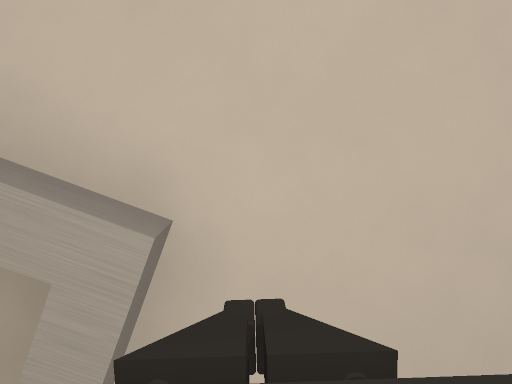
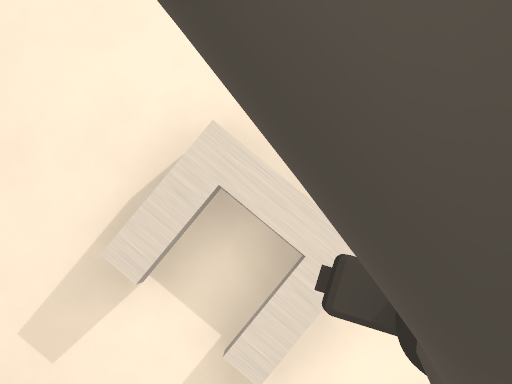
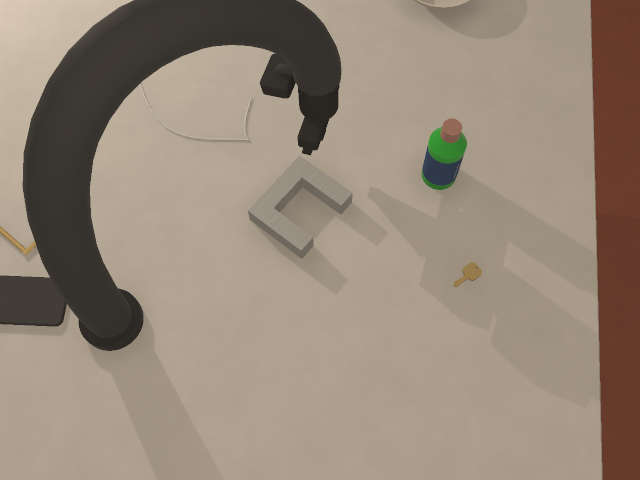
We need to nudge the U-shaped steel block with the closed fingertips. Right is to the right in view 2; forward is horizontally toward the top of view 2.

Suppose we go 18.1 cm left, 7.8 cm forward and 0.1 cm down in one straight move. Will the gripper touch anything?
No
